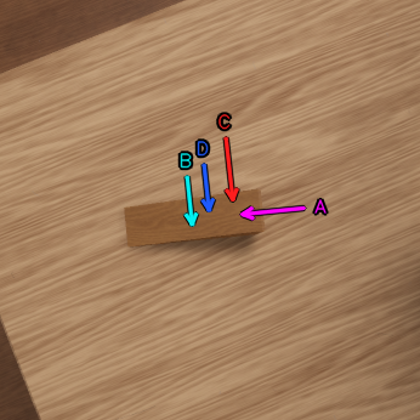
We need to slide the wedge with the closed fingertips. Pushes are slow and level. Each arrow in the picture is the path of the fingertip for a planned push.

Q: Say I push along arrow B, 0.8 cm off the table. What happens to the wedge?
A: It slides, and turns counterclockwise by about 35° (seen from above).
